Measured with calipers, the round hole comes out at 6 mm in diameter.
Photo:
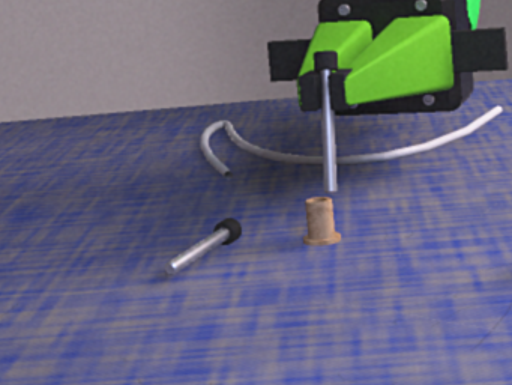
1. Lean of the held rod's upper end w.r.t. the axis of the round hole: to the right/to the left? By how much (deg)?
3.1° right

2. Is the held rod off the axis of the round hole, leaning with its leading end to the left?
yes

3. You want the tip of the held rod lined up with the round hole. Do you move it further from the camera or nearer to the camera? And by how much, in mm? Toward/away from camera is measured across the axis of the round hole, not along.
Can't tell exactly from this view: probably between 4.0 mm nearer and 6.0 mm further. I'd look again from closer, or from another side.

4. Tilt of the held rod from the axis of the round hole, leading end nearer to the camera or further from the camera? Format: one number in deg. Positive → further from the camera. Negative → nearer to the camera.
-11.4

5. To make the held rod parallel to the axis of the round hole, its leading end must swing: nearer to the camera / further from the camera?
further

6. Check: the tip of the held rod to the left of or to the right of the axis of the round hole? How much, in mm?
4.7 mm right
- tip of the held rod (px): [330, 192]
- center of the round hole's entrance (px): [318, 199]
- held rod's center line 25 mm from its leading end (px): [328, 123]
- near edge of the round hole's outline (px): [318, 201]
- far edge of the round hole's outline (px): [318, 198]
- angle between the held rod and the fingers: 78.1°
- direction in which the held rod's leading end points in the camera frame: [0.03, 1.00, -0.09]
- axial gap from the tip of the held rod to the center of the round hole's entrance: 2.9 mm
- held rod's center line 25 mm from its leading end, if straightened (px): [324, 124]
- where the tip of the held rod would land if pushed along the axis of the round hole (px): [331, 200]
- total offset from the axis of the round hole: 5.7 mm
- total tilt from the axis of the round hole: 11.9°
